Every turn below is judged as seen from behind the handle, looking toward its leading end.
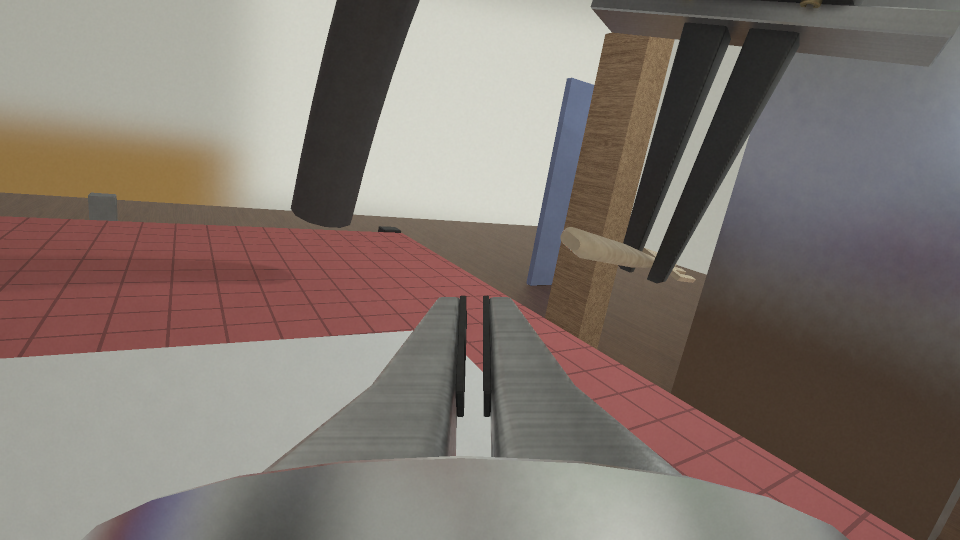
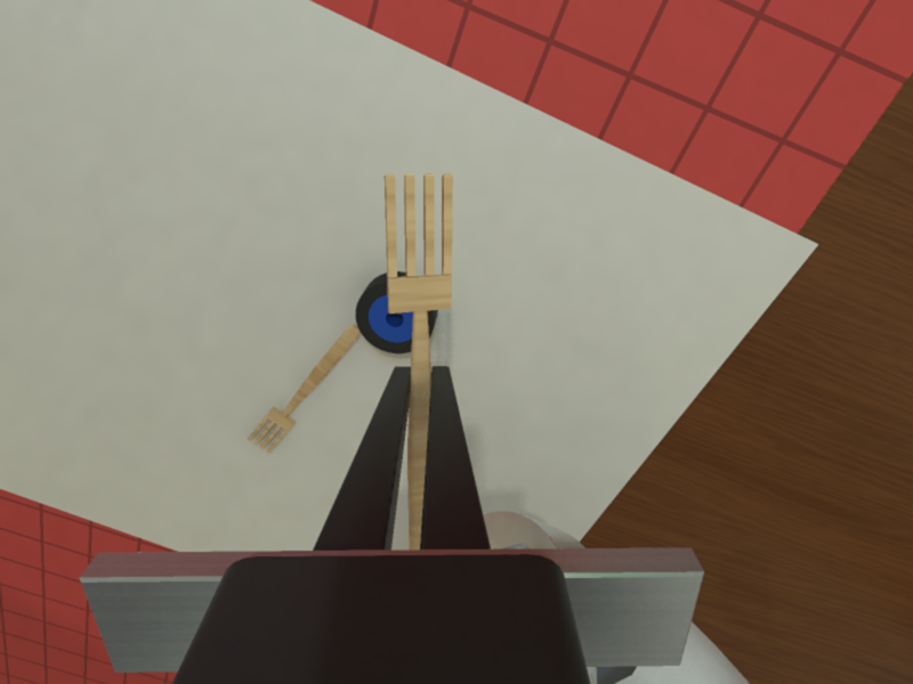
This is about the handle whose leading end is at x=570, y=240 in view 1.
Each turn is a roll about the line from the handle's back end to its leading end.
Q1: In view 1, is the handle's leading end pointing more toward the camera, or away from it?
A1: Toward

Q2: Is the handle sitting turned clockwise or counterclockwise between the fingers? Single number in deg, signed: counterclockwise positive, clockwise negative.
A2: 18

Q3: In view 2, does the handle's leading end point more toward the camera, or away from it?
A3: Away

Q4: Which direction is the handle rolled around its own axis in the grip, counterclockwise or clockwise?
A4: Counterclockwise
